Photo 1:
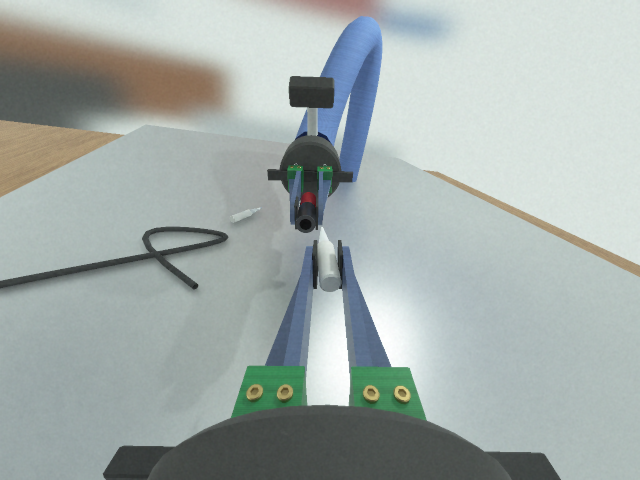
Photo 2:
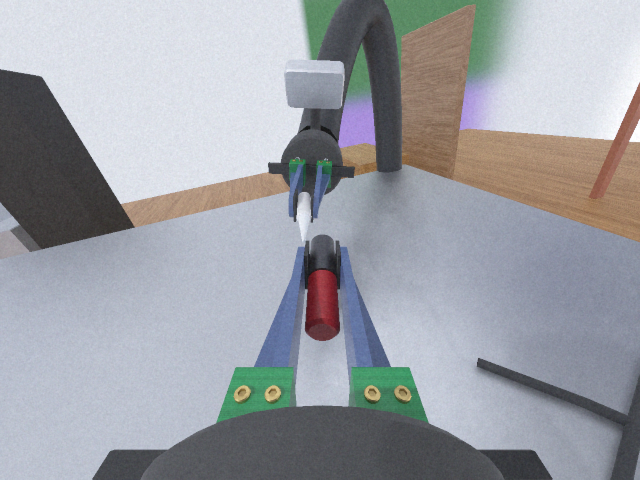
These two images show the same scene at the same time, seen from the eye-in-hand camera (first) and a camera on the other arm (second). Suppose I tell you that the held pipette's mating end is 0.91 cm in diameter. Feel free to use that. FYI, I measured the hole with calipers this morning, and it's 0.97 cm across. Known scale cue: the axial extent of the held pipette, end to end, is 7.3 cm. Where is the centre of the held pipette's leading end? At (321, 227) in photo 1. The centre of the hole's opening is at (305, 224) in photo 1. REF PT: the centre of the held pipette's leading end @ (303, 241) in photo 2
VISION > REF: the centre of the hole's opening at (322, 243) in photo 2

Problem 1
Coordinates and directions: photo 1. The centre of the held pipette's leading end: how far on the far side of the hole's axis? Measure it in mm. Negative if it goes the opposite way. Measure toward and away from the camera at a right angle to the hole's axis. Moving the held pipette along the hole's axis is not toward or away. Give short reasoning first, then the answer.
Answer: Photo 1: tip at (321, 227), hole at (305, 224)
Photo 2: tip at (303, 241), hole at (322, 243)
Let g be the gap along the axis, d the offset away from photo 1's camera, and s the offset to the right in photo 1
s ≈ 13.2 mm
In photo 1 it looks 1.0 mm out along the axis: 0.4 g + 0.91 d - 0.08 s = 1.0
In photo 2 it looks 1.6 mm out along the axis: 0.58 g - 0.81 d - 0.03 s = 1.6
Solving: g = 4.1 mm, d = 0.5 mm
Final answer: +0.5

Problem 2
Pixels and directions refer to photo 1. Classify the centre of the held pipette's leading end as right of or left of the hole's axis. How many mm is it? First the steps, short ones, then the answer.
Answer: Tip at (321, 227), hole at (305, 224)
Gap along the axis ≈ 3.9 mm
Pushed straight in, it lands at (321, 225)
Its miss has a component of 16.2 px right
Scale that way ≈ 1.23 px/mm
Offset = 16.2 / 1.23 = 13.2 mm
Final answer: right, 13.2 mm
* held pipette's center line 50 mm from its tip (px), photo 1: (327, 261)
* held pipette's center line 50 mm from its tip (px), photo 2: (304, 208)
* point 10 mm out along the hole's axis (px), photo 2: (322, 235)
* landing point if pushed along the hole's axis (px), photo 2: (303, 245)

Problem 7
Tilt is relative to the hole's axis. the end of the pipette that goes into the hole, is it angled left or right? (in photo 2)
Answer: right

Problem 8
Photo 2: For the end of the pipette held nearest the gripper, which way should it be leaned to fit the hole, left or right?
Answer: right
